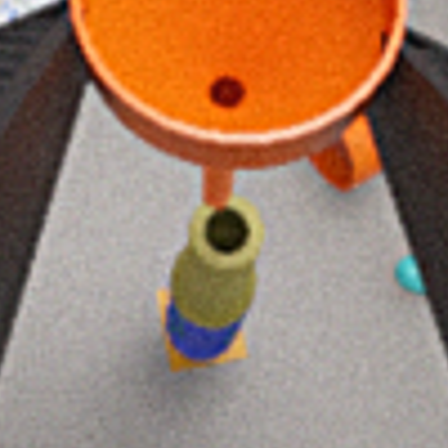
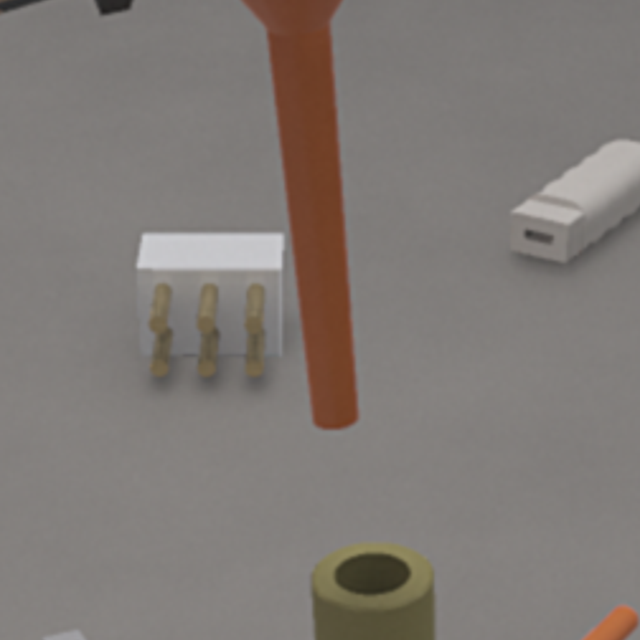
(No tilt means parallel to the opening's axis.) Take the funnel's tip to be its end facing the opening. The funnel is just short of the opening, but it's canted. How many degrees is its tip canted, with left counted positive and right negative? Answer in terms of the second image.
-2°
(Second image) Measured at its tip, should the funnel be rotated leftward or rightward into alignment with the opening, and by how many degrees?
Leftward, 2°
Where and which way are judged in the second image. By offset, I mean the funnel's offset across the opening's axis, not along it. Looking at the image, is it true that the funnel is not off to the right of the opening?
Yes
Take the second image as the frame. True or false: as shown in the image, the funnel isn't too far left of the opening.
False
